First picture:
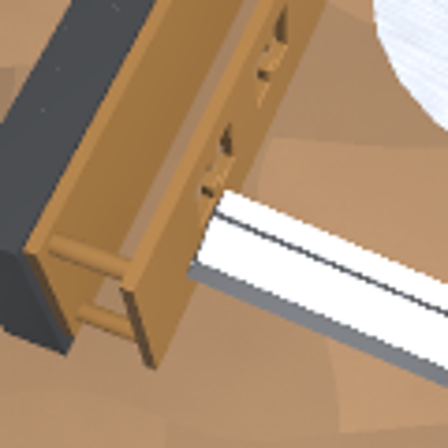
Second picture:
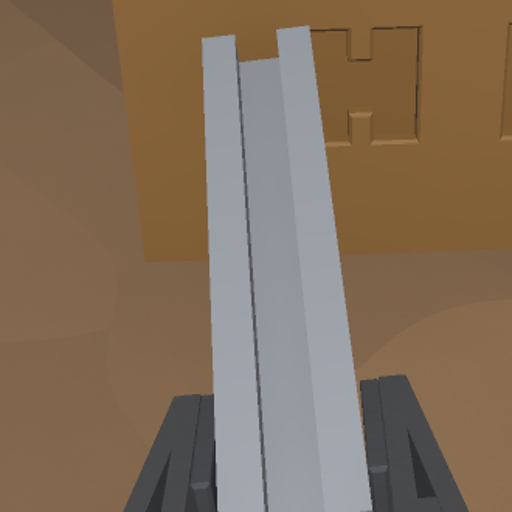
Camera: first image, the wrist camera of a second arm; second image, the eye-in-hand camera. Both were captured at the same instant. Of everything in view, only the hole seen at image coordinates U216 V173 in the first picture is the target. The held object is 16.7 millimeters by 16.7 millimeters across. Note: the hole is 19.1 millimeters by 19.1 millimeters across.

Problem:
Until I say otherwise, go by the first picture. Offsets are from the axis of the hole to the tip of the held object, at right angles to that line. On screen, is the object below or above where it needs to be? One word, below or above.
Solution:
below
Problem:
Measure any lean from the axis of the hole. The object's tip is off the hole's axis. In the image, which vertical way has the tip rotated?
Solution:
Up
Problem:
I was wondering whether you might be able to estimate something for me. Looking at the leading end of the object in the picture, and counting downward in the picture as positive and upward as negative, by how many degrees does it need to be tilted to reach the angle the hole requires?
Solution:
+3°
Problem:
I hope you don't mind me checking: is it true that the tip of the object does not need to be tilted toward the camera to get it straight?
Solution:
Yes
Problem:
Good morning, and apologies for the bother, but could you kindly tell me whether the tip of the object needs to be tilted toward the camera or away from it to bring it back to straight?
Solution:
Away
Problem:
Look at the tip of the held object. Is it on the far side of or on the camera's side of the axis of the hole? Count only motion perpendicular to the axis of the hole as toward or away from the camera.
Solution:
camera's side
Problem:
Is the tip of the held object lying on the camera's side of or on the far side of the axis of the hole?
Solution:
camera's side
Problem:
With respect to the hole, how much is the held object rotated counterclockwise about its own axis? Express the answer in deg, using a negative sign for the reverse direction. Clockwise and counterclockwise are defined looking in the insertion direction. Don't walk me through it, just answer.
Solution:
4
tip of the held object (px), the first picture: (205, 233)
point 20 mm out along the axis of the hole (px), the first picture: (298, 203)
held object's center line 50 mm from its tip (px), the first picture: (412, 322)
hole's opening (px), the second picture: (360, 88)
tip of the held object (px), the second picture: (261, 77)
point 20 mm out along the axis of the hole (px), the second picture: (368, 137)
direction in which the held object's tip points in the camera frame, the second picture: [-0.08, -0.78, 0.62]
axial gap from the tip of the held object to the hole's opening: 5 mm
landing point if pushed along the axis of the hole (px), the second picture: (262, 66)
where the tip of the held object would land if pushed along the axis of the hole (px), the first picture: (186, 226)
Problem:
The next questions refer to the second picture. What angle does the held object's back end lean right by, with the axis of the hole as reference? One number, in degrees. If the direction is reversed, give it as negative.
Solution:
2
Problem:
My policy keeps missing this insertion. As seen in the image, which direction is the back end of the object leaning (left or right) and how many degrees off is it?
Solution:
Right, 2 degrees
